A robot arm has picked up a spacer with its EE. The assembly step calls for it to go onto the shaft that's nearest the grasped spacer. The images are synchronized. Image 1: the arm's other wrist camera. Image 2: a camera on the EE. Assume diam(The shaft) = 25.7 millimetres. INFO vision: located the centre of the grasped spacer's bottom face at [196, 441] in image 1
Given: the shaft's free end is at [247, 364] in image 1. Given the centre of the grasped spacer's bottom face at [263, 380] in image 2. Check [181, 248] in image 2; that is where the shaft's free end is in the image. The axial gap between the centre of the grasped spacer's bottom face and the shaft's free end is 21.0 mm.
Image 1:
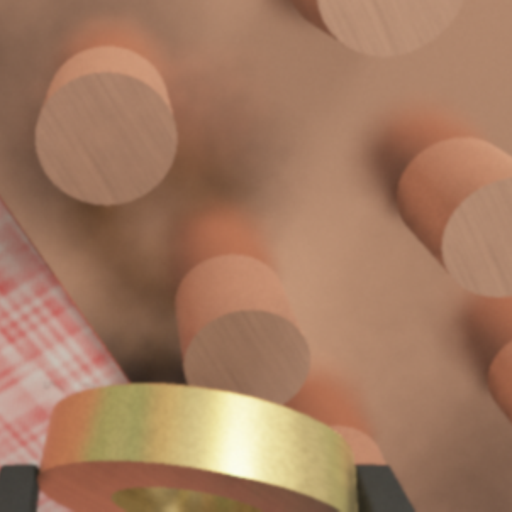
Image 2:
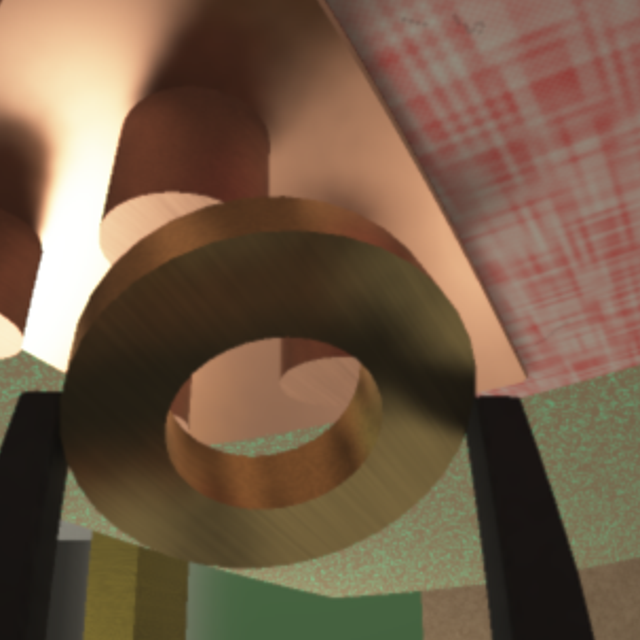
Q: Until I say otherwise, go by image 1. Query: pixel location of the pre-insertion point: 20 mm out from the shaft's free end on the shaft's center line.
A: [268, 438]
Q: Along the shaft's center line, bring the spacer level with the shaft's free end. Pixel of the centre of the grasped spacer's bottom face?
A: [184, 362]
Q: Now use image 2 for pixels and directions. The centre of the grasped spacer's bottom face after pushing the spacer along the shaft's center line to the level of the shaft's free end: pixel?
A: [266, 251]
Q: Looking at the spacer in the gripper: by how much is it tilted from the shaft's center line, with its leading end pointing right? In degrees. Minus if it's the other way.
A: -6
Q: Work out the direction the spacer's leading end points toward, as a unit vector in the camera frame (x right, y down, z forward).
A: [-0.17, -0.45, 0.88]
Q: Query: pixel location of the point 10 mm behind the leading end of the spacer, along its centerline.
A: [275, 427]
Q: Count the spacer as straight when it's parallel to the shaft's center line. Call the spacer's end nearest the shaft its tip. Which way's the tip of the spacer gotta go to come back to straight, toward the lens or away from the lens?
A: Toward
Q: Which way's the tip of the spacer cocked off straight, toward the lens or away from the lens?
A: Away
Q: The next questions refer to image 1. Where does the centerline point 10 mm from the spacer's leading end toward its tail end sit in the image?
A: [192, 505]
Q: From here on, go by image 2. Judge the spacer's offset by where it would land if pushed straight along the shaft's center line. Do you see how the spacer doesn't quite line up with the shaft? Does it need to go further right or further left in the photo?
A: It needs to go further left.
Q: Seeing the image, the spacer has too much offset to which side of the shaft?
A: The right
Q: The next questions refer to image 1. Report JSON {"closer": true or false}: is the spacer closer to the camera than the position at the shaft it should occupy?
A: {"closer": true}
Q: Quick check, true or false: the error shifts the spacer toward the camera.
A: True
